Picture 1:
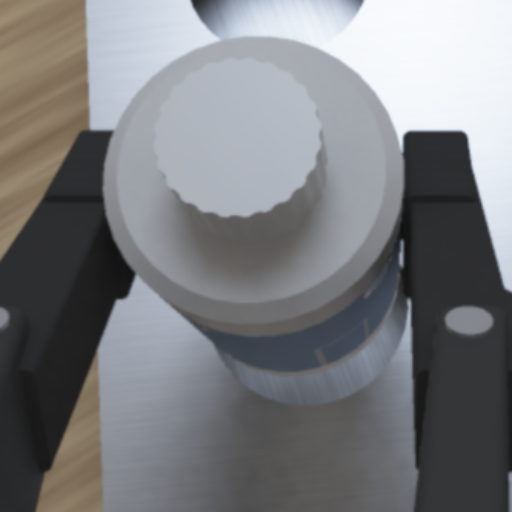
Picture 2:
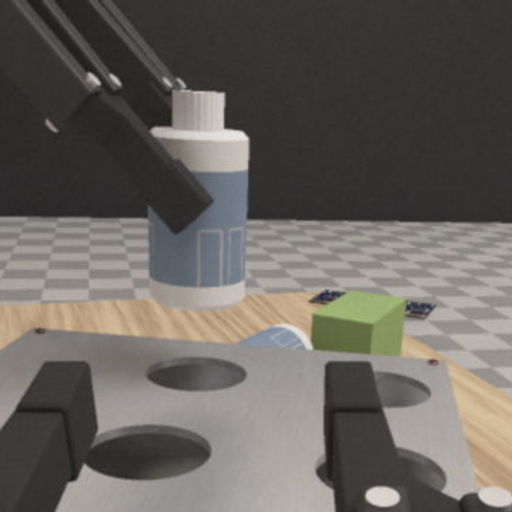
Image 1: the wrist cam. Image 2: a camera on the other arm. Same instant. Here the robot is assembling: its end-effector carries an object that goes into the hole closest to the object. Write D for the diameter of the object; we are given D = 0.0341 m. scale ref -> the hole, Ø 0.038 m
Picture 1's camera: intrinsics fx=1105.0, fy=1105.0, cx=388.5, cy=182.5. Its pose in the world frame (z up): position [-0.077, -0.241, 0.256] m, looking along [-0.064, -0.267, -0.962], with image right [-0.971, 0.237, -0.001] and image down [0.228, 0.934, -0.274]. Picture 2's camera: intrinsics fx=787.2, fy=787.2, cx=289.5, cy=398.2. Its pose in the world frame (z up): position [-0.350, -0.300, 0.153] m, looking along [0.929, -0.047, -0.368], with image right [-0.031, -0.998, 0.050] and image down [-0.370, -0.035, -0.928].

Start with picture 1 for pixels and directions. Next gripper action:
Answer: It's lined up and straight, so push it straight in.

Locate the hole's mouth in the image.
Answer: [307, 302]

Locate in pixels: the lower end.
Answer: [294, 272]

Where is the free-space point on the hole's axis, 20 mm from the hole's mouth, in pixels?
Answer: [298, 282]

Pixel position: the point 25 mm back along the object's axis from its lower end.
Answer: [280, 237]

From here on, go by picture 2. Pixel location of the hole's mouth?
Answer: [196, 373]

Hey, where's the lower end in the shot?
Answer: [197, 299]

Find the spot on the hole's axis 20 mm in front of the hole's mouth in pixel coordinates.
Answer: [196, 321]

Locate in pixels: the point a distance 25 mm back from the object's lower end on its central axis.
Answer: [197, 230]

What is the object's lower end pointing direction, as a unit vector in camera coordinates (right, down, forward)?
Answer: [-0.05, 0.93, 0.37]

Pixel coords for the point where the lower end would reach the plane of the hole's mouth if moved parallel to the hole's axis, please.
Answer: [196, 373]

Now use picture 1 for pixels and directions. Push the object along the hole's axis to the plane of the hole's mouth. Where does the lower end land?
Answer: [307, 301]
